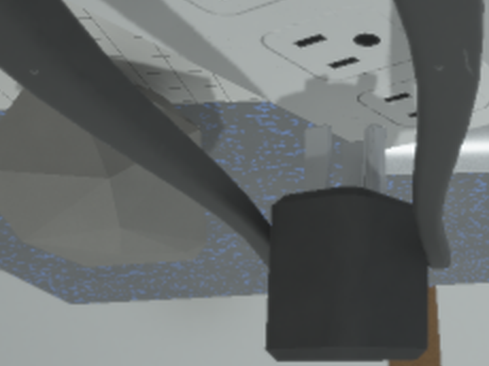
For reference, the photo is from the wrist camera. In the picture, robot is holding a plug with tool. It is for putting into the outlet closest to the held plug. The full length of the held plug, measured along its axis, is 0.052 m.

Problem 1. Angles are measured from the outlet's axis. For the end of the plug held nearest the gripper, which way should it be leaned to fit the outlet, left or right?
right
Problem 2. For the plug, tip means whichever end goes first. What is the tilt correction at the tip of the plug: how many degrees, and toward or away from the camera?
4° away from the camera
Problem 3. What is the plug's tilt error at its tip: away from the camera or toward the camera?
The tip is off by 4° toward the camera.
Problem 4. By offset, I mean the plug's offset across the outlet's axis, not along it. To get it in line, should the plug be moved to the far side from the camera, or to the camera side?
To the camera side, 1.8 mm.
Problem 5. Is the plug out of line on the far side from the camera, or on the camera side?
On the far side from the camera, 1.8 mm.
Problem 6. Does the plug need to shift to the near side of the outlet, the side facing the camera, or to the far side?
near
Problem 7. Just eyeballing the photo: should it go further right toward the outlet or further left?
It should go further left.
